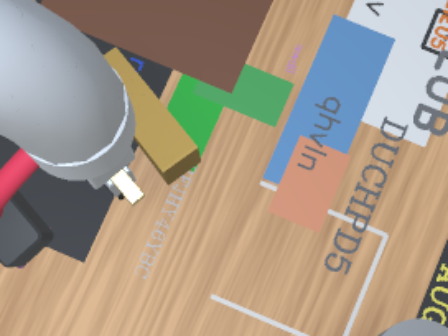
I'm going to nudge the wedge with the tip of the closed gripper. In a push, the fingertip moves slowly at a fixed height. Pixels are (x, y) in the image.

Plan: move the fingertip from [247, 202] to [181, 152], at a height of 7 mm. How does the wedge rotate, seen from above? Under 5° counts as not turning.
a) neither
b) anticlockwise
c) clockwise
a
